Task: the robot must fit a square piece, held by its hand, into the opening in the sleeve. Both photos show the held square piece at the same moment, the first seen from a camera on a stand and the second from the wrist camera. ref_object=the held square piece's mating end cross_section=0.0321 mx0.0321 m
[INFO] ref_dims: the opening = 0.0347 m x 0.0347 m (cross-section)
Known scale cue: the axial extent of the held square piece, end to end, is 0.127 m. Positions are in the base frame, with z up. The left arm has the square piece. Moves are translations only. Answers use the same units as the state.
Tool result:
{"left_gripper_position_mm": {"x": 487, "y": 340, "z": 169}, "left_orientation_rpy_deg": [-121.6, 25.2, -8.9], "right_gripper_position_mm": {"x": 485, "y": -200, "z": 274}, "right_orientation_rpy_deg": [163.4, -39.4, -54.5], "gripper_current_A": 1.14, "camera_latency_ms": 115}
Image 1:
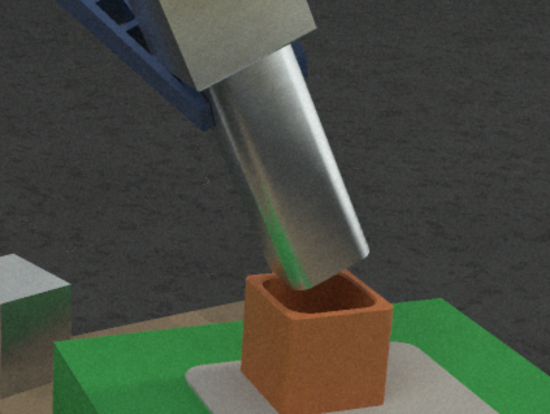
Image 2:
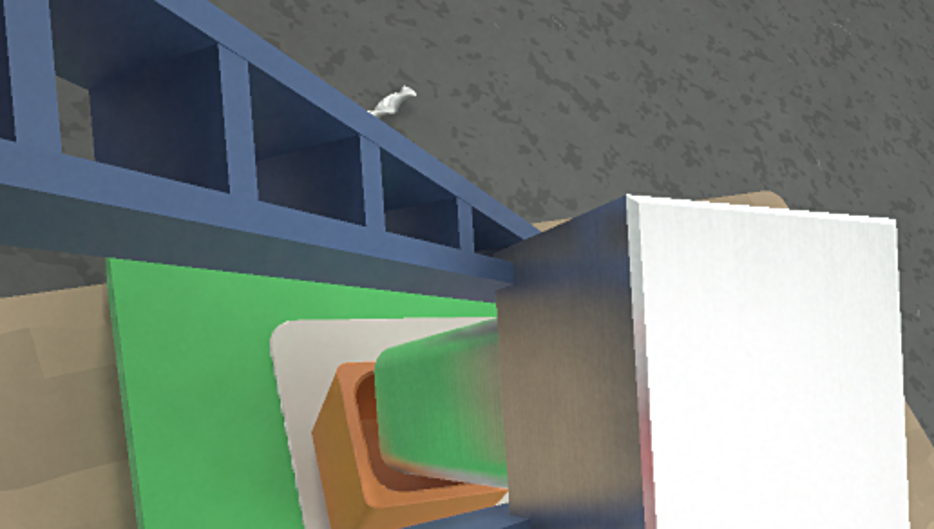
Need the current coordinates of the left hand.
{"x": 487, "y": 340, "z": 169}
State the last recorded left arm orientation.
[-121.6, 25.2, -8.9]
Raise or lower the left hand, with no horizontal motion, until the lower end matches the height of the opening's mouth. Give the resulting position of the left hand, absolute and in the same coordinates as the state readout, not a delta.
{"x": 487, "y": 340, "z": 156}
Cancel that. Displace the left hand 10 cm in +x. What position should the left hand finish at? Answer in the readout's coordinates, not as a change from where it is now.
{"x": 587, "y": 340, "z": 169}
